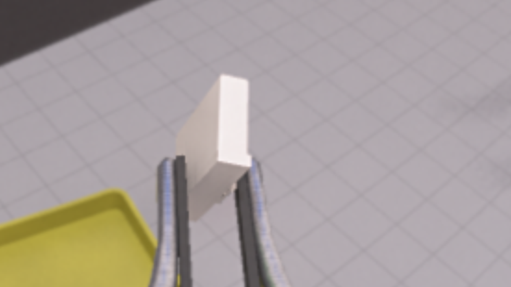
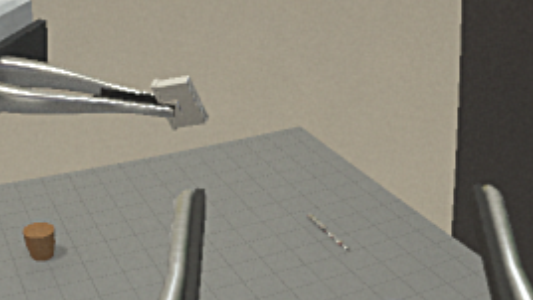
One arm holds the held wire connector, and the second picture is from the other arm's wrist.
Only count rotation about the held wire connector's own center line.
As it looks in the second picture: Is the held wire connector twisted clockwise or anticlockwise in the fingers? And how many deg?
anticlockwise, 17.0 degrees
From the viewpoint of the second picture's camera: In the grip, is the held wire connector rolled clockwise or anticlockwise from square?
anticlockwise
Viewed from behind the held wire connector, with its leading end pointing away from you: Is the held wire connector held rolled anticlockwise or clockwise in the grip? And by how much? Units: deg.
clockwise, 17.0 degrees
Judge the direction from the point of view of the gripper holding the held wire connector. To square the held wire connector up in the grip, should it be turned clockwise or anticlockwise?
anticlockwise
